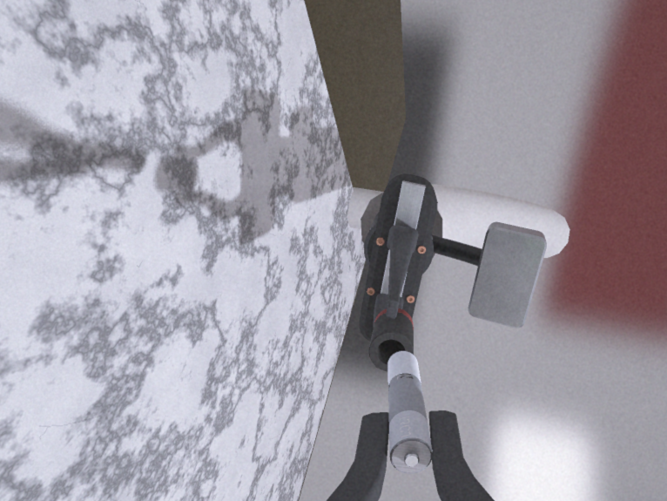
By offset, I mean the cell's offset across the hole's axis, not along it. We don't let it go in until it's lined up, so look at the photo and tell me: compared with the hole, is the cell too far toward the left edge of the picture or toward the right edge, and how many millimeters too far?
Toward the right edge, 5 mm
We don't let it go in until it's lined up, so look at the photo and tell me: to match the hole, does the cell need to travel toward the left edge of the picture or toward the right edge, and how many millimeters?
Toward the left edge, 5 mm
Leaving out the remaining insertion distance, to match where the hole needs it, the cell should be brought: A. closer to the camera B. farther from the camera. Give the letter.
B
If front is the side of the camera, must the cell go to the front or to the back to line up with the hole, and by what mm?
To the back, 6 mm.
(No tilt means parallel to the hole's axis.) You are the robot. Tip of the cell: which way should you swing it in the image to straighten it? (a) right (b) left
a
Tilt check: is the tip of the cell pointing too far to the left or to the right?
left
